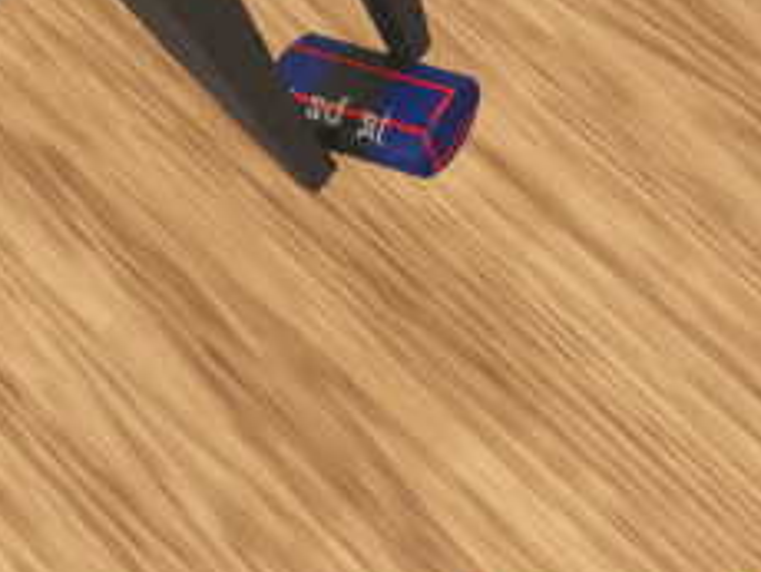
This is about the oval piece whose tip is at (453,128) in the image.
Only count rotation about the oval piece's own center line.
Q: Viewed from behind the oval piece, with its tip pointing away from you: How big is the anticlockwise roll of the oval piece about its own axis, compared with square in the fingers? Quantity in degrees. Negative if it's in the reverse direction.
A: +9.0
